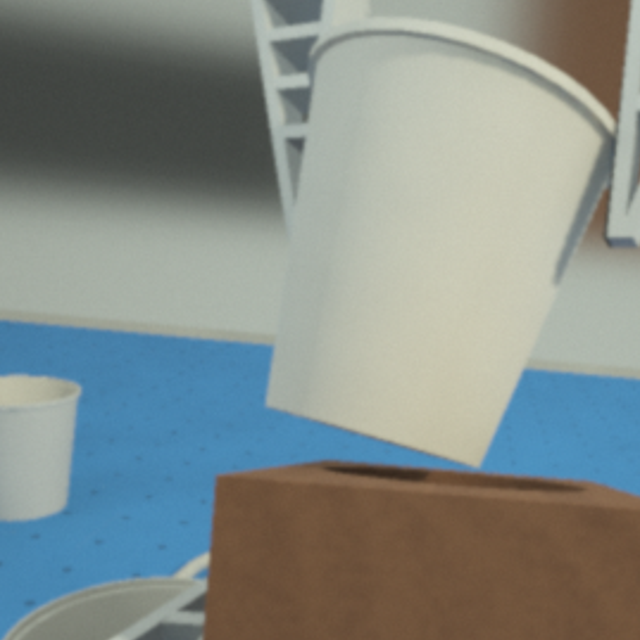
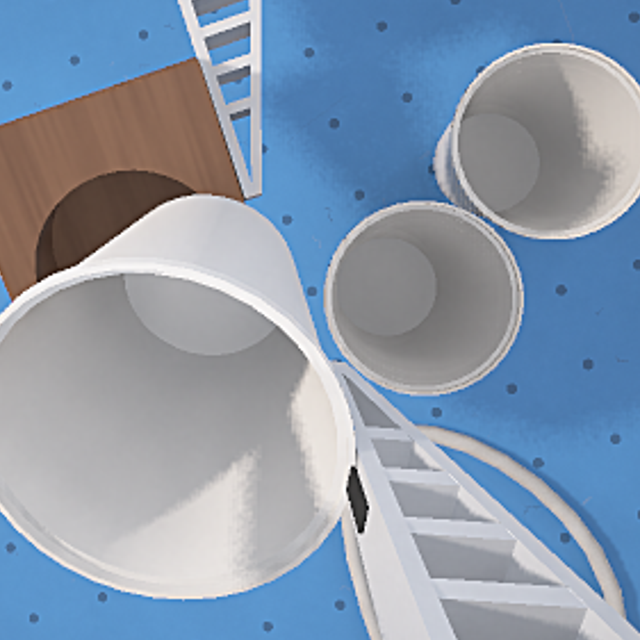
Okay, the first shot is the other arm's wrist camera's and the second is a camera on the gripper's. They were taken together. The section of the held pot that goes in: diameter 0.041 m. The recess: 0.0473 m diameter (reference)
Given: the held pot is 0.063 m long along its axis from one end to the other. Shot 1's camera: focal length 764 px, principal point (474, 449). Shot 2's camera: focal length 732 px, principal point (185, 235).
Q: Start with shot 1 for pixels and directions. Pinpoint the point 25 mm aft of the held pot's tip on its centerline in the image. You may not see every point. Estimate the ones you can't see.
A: (411, 311)
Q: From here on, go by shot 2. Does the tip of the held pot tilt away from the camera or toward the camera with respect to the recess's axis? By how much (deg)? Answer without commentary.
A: 6.0° toward
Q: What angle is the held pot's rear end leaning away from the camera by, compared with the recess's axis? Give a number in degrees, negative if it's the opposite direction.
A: 6.0
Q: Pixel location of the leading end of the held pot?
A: (206, 279)
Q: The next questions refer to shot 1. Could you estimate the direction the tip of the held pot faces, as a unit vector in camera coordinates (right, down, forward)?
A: [-0.28, 0.96, -0.03]
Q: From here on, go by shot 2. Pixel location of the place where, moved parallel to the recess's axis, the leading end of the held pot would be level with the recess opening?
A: (205, 271)
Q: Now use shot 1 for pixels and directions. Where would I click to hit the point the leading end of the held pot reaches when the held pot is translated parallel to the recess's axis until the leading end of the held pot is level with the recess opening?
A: (371, 469)
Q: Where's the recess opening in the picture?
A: (455, 478)
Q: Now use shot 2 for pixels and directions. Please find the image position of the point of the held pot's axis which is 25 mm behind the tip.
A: (190, 329)
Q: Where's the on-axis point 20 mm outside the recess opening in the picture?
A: (129, 295)
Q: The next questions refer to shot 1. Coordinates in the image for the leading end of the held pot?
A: (373, 437)
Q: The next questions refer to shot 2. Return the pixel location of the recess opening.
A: (134, 267)
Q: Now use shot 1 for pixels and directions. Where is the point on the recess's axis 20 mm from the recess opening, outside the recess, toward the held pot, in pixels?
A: (465, 367)
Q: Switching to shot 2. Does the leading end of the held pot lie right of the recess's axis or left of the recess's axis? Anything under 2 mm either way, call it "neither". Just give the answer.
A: Right
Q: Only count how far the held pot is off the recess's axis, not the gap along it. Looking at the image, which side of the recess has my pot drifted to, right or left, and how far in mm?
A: Right, 17 mm
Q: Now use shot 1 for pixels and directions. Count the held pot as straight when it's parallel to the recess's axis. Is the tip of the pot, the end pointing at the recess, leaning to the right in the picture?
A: No
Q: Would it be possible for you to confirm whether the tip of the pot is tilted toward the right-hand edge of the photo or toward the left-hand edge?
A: It is tilted toward the left-hand edge.
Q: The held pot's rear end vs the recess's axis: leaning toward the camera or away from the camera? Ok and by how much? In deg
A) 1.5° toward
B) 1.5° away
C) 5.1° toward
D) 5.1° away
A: B
